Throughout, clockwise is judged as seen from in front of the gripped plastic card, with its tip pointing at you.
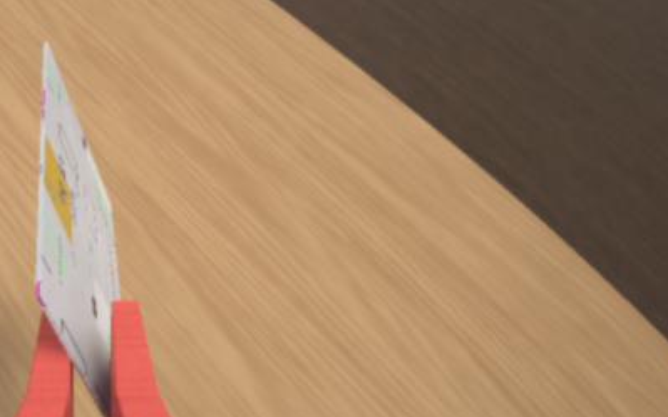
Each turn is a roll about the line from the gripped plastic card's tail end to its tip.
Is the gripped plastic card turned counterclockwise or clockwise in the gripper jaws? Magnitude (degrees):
clockwise, 17 degrees
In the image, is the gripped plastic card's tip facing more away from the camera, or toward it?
away
